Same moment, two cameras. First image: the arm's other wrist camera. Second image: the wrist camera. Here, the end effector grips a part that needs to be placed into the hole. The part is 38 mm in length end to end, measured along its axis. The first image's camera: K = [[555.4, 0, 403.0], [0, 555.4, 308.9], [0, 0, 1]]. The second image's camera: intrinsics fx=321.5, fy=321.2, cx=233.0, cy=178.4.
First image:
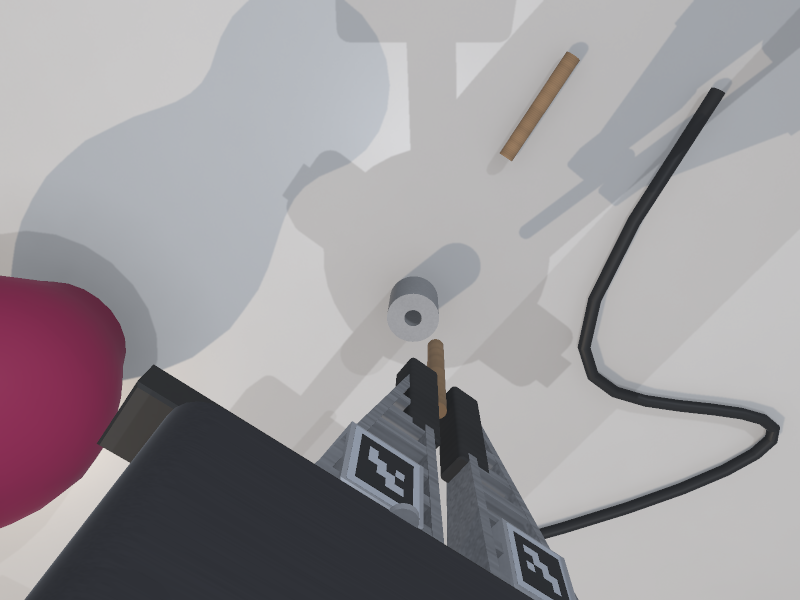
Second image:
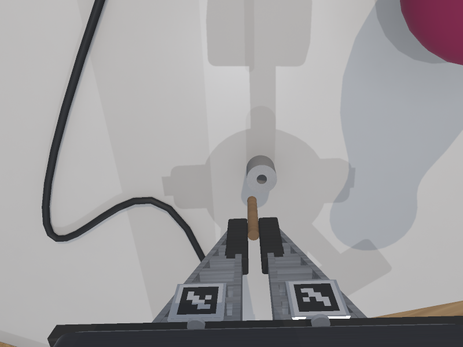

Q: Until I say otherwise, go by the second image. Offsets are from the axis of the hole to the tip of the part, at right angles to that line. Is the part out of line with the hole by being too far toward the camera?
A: No

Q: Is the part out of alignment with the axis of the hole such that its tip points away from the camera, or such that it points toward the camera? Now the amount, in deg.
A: 1° away

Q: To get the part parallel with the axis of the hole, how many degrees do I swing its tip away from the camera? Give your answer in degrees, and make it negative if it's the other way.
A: -1

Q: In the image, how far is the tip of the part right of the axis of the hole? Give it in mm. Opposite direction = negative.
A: -7.0

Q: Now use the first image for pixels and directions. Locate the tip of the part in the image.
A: (435,346)

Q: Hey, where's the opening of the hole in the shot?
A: (413,318)

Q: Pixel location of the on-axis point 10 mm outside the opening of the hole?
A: (412,329)

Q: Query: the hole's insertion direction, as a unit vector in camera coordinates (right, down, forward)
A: [0.03, -0.37, 0.93]

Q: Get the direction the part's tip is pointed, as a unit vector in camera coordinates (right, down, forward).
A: [0.04, -0.39, 0.92]

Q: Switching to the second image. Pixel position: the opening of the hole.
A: (261,179)

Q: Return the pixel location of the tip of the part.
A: (251,200)

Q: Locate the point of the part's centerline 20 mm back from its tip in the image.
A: (252,216)

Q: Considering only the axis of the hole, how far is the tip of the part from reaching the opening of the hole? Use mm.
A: 21.5 mm

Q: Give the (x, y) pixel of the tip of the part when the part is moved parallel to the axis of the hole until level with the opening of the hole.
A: (251,185)

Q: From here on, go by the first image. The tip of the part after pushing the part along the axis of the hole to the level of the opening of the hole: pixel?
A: (434,320)
